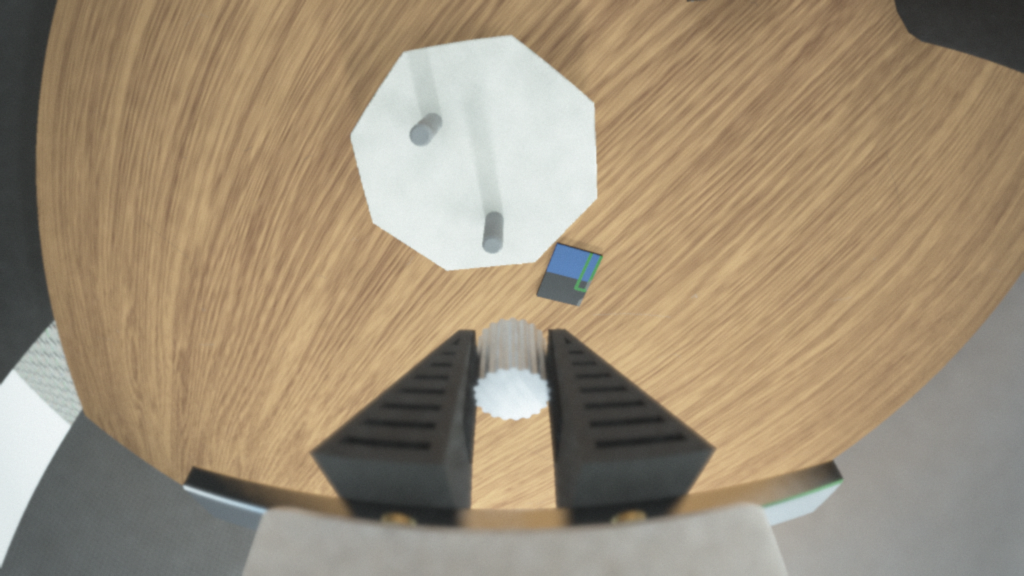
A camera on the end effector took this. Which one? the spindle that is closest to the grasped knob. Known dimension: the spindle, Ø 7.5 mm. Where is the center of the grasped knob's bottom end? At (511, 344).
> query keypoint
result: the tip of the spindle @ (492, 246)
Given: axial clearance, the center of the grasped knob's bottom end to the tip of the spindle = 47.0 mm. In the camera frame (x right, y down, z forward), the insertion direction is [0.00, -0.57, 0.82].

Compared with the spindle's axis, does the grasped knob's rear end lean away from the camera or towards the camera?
Towards
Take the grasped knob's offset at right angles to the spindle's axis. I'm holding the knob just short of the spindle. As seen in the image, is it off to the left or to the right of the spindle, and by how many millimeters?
To the right, 7 mm
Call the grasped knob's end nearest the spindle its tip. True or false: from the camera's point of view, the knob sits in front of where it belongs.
False
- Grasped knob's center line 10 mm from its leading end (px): (511, 371)
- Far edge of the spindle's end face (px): (492, 253)
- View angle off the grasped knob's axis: 41°
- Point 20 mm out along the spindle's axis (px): (489, 277)
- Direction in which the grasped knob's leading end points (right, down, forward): [-0.01, -0.54, 0.84]
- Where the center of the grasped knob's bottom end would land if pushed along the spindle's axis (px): (511, 253)
